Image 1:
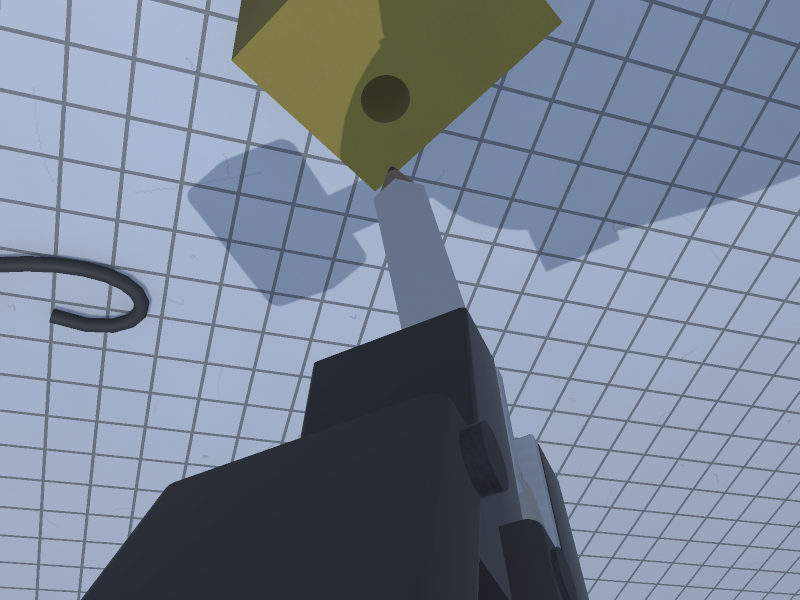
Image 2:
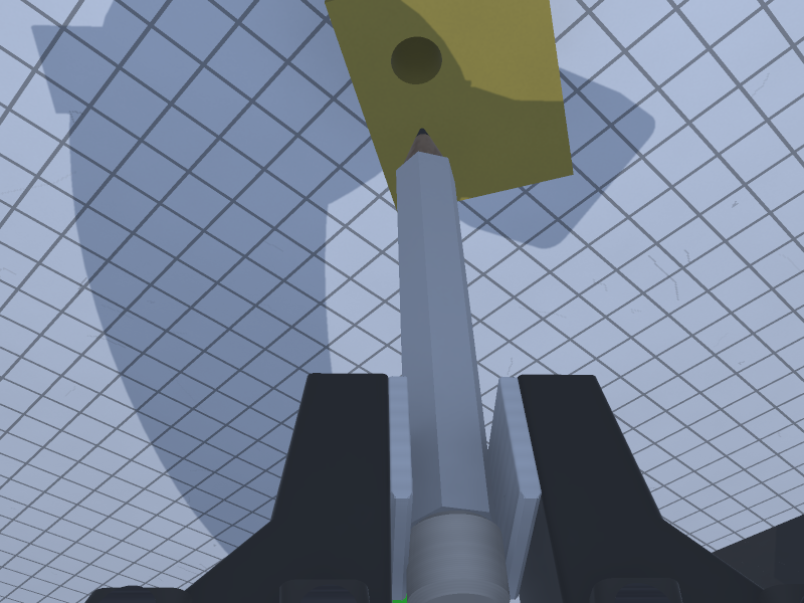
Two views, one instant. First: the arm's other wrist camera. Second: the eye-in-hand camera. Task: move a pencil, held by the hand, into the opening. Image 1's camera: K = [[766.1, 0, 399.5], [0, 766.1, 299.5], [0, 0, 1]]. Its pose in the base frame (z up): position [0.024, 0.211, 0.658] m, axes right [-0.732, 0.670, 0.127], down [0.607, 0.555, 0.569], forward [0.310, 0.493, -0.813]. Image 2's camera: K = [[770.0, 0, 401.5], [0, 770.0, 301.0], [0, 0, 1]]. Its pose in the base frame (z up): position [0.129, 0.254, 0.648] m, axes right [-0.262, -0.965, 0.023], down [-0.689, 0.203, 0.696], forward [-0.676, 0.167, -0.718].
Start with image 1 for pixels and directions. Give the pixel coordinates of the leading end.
[391, 168]
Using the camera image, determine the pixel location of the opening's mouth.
[385, 99]
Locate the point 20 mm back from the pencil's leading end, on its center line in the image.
[406, 220]
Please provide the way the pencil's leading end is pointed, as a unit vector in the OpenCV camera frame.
[-0.13, -0.57, 0.81]
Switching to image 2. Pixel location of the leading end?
[422, 130]
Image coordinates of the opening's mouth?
[416, 61]
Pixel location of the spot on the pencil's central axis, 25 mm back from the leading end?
[428, 215]
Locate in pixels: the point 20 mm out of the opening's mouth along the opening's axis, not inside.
[420, 109]
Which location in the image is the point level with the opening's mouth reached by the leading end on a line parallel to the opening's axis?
[415, 48]
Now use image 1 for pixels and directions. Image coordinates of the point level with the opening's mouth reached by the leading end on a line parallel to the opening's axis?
[374, 106]
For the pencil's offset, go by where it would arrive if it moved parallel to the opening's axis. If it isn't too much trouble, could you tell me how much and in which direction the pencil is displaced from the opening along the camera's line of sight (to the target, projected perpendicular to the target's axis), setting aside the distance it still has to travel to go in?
0.8 mm away from the camera
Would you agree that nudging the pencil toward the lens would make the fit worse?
No
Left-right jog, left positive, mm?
-2.8 mm
